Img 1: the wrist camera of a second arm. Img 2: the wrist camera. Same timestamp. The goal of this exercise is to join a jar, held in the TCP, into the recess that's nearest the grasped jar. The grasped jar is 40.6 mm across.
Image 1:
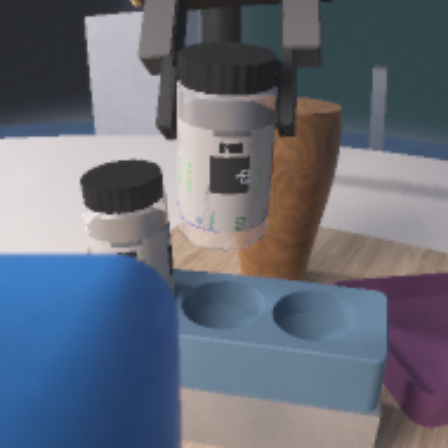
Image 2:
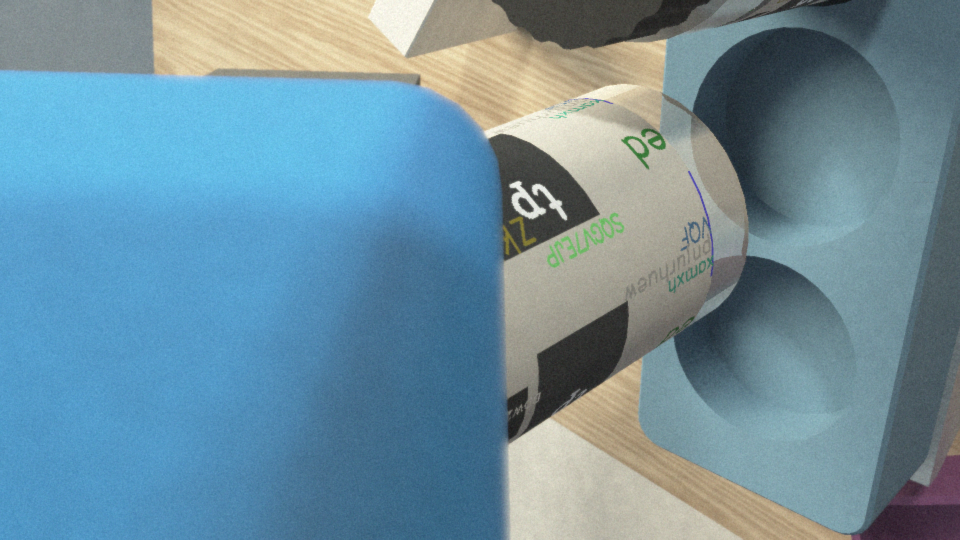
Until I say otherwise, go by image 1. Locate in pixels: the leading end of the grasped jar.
(222, 228)
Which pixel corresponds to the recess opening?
(223, 303)
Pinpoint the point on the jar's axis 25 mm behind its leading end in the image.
(224, 180)
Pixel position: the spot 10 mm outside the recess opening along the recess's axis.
(223, 287)
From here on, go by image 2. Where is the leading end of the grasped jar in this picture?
(647, 203)
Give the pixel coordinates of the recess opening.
(786, 140)
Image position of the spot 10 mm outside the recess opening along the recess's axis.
(761, 151)
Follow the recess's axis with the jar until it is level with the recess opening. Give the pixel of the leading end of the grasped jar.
(777, 145)
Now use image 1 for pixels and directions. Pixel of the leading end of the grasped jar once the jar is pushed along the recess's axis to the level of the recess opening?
(225, 305)
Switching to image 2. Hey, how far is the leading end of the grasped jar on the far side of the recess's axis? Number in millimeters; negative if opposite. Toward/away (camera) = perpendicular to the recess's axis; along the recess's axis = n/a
2.2
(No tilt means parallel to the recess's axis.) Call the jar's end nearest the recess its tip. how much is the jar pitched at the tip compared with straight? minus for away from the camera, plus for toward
+6°
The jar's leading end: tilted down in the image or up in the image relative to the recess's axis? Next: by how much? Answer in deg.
2° up
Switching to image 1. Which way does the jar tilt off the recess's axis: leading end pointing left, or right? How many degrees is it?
4° left
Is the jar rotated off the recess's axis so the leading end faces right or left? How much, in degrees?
4° left
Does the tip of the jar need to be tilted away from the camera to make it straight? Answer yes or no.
no
